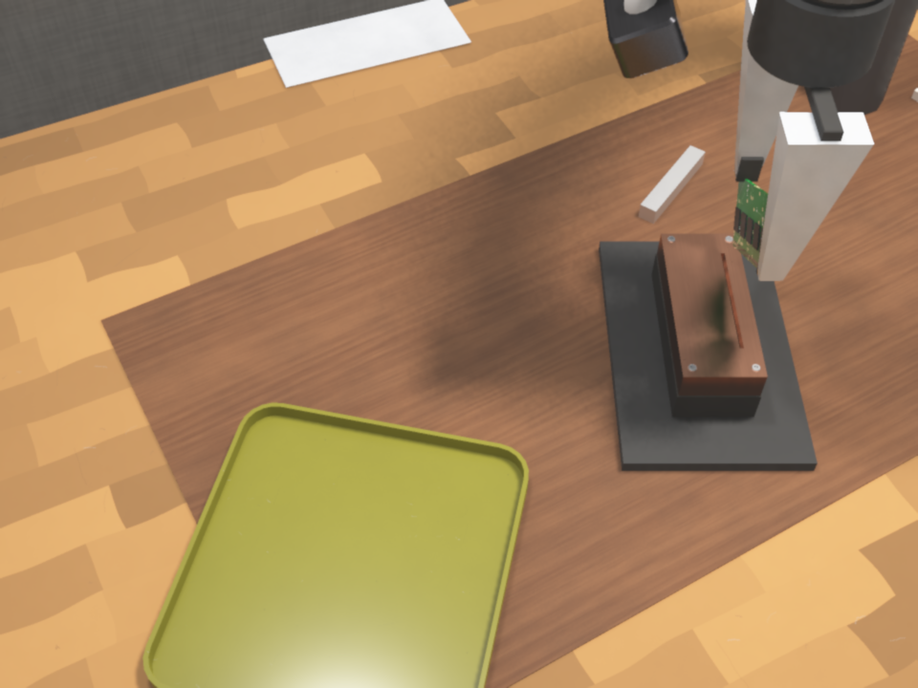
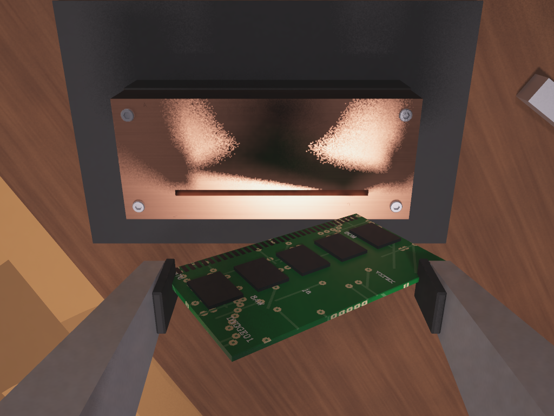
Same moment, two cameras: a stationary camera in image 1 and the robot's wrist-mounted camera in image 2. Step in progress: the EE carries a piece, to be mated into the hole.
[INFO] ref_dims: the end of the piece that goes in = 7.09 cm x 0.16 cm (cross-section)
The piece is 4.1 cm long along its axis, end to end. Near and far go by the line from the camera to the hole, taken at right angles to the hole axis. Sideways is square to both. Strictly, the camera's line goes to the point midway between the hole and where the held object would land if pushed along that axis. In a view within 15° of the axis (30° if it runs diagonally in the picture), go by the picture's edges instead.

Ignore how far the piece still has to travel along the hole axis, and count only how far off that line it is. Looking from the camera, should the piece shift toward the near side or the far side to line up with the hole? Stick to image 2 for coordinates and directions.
Near side

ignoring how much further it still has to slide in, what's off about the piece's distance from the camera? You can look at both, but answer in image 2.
it's too far

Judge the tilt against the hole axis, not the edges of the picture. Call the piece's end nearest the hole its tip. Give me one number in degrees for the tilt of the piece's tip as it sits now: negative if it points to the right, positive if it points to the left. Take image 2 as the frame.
+33°

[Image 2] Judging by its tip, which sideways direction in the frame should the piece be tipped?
Right
